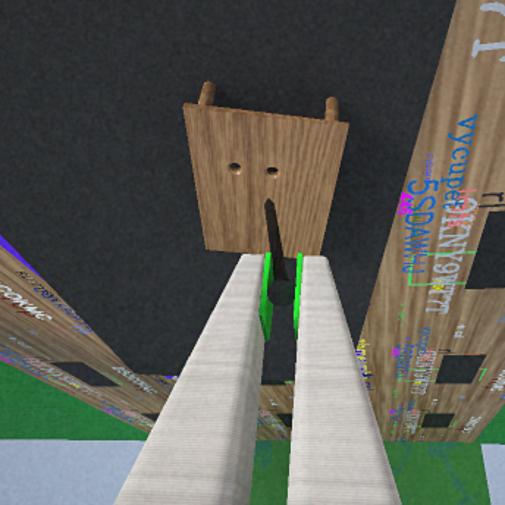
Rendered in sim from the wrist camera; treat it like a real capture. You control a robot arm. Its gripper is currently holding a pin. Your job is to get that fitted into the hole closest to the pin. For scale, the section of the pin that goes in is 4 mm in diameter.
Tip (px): (268, 198)
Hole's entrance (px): (272, 172)
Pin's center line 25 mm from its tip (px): (273, 229)
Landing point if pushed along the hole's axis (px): (271, 169)
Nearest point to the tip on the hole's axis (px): (269, 201)

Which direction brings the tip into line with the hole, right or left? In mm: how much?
0 mm

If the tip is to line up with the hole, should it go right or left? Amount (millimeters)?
0 mm

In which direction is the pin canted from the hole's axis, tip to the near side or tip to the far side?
Far side

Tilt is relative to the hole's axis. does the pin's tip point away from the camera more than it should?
yes

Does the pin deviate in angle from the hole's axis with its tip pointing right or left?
Left
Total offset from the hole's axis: 2 mm
